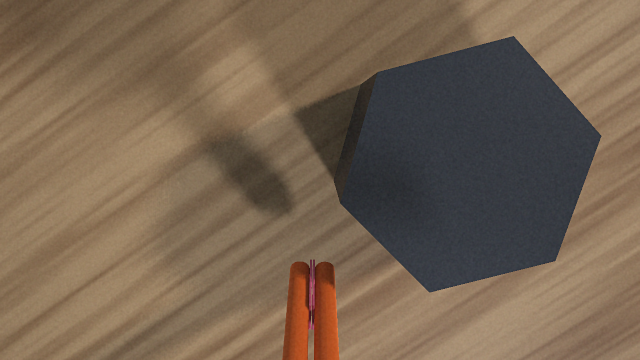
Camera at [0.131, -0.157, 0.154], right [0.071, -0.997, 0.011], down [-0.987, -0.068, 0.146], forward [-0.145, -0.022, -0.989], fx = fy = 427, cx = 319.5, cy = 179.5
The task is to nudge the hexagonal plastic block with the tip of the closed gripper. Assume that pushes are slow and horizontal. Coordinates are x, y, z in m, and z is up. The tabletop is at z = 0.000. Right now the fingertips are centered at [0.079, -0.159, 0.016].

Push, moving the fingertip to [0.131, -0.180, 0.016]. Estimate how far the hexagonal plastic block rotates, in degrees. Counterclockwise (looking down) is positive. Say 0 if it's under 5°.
-36

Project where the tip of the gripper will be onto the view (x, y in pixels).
[387, 121]

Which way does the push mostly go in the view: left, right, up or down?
up

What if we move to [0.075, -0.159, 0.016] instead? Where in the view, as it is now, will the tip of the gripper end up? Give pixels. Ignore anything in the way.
[311, 284]
